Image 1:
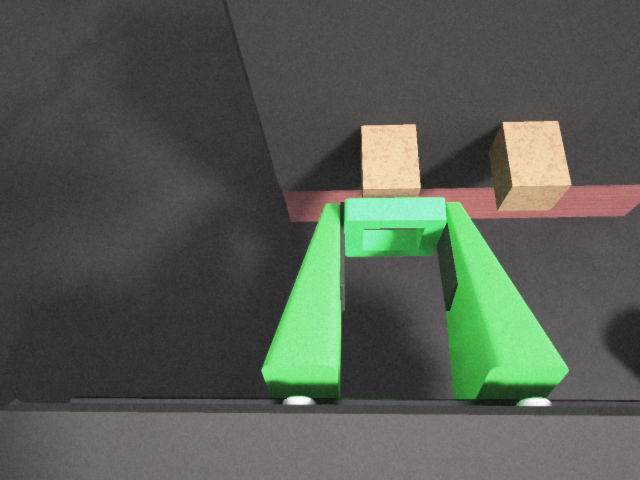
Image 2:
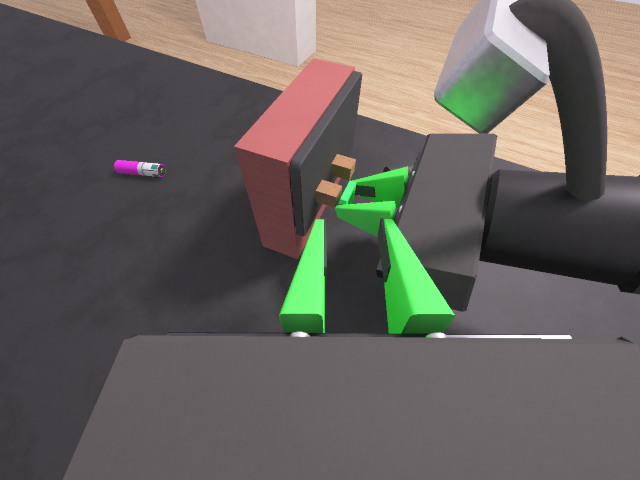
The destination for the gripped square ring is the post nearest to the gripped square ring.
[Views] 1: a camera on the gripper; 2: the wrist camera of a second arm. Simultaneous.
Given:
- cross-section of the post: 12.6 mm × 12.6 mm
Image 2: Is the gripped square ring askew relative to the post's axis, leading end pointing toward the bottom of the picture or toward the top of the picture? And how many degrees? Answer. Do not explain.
0 degrees

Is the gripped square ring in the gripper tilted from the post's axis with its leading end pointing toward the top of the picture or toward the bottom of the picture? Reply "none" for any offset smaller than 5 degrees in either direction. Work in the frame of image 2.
none
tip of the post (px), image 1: (389, 201)
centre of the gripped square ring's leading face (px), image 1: (390, 218)
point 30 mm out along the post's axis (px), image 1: (396, 330)
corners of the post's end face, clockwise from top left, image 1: (363, 189), (420, 188), (414, 212), (362, 213)
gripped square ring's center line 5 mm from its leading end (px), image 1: (391, 238)
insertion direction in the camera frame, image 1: [0.00, -0.93, 0.38]
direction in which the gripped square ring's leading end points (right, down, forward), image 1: [0.01, -0.92, 0.38]
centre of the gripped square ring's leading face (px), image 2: (343, 198)
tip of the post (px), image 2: (338, 197)
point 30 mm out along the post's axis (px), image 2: (376, 209)
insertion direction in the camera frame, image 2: [-0.92, -0.33, 0.21]
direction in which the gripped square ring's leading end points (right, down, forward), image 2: [-0.92, -0.33, 0.22]
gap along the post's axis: 0.004 m
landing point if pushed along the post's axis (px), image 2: (338, 197)
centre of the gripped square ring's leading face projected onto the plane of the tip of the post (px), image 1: (390, 201)

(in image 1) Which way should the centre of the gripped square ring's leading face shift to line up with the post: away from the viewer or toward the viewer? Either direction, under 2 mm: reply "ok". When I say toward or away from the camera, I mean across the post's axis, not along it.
ok
